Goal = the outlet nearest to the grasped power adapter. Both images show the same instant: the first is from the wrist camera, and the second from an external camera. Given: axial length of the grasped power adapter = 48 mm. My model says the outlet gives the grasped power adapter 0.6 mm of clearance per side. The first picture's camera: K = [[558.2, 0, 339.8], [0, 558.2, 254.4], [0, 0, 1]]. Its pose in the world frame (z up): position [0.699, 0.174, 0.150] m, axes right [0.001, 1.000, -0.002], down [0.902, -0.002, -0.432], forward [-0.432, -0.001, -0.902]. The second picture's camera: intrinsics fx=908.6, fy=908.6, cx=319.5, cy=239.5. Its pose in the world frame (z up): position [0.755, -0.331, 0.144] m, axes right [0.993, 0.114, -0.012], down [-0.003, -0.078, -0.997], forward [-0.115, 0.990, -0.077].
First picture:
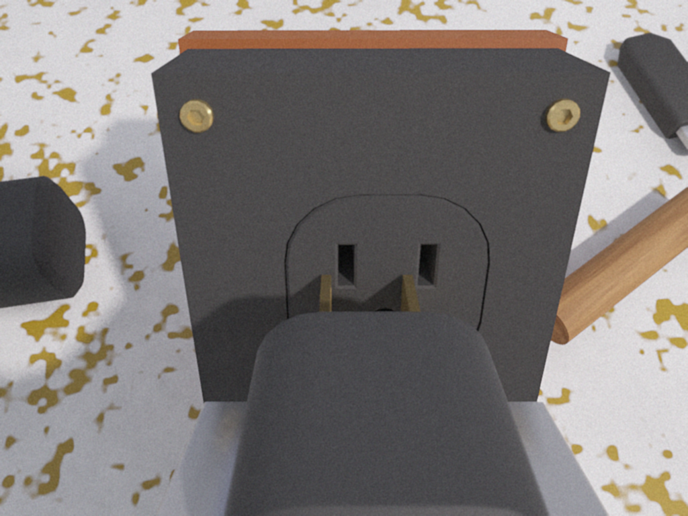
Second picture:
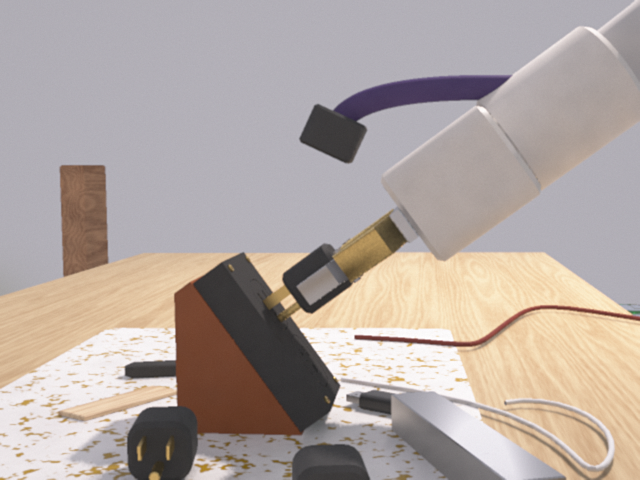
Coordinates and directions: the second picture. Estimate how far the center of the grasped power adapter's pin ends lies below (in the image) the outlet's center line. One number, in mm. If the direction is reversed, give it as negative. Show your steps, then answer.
Leading end at (272, 311), outlet at (269, 304)
Gap along the axis ≈ 0.2 mm
Pushed straight in, it lands at (272, 311)
Its miss has a component of 7.7 px down in the image
Scale that way ≈ 1.74 px/mm
Offset = 7.7 / 1.74 = 4.4 mm
=> 4.4
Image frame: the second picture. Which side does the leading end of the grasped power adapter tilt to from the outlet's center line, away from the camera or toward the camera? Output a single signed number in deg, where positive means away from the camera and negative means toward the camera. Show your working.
If it were straight, the grasped power adapter would be seen about 77° from end-on
It's seen about 77° from end-on
Its tail end leans 77 - 77 = 0°
=> 0
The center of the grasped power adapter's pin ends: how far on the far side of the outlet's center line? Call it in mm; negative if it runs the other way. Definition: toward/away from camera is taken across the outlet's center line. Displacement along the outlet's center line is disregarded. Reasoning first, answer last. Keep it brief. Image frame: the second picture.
The second picture: leading end at (272, 311), outlet at (269, 304)
The first picture: leading end at (365, 317), outlet at (385, 294)
Let g be the gap along the axis, d the offset away from the second picture's camera, and s the offset downward in the second picture
s ≈ 4.4 mm
In the second picture it looks -0.5 mm out along the axis: 0.97 g + 0.22 d = -0.5
In the first picture it looks -3.7 mm across the axis (right is positive): 0.99 d - 0.17 s = -3.7
Solving: g = 0.2 mm, d = -3.0 mm
=> -3.0
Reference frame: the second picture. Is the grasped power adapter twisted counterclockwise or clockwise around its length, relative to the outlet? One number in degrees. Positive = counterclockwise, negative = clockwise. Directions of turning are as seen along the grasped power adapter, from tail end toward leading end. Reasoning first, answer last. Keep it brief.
Across its leading end, its midline runs from (264, 299) to (281, 322)
Matched to the outlet, that would run from (264, 299) to (281, 322)
So it's rolled about 0°
=> 0
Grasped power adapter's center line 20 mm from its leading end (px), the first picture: (371, 404)
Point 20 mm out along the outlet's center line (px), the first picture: (396, 378)
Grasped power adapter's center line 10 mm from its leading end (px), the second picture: (286, 301)
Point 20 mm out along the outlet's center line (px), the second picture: (296, 284)
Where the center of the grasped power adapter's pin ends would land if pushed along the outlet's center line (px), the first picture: (365, 316)
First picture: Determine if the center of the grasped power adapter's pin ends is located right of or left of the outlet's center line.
Left
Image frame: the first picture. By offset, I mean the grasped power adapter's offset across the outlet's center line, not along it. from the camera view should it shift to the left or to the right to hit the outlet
to the right
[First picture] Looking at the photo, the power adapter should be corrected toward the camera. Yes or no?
Yes
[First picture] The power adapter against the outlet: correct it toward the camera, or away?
toward the camera
